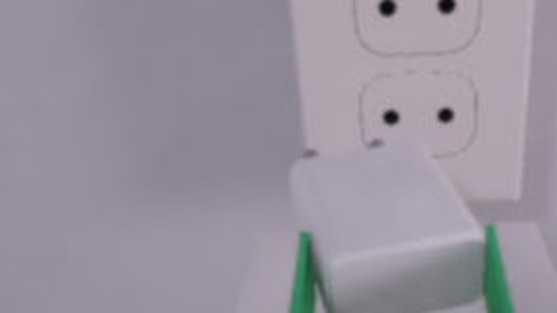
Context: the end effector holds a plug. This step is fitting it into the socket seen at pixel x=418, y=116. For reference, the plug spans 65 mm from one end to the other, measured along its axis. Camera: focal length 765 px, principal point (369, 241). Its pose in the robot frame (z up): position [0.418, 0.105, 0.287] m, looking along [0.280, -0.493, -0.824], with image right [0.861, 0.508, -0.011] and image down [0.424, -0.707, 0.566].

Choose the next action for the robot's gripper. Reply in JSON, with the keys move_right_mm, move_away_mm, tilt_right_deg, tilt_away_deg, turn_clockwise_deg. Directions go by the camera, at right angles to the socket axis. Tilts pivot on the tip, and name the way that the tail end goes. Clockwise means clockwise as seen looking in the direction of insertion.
{"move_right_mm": 23.4, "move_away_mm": 14.6, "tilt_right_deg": -15, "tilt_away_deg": 0, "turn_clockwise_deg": 0}

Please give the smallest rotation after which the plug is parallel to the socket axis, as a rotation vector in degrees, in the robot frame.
[8, -13, 0]

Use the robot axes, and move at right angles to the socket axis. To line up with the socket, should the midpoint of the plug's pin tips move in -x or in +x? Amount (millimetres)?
+x, 27.6 mm

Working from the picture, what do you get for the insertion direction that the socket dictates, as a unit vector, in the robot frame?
[0.00, 0.00, -1.00]

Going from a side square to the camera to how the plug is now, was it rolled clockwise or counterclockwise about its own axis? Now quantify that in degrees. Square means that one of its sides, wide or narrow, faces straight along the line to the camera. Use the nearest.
clockwise, 19.3°
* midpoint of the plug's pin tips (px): (343, 149)
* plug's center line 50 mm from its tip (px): (391, 246)
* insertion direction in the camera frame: [0.01, -0.57, 0.82]
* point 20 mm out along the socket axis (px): (420, 142)
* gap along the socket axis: 52.1 mm
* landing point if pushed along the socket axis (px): (349, 78)
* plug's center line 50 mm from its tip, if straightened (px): (335, 251)
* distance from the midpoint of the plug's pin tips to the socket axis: 27.6 mm
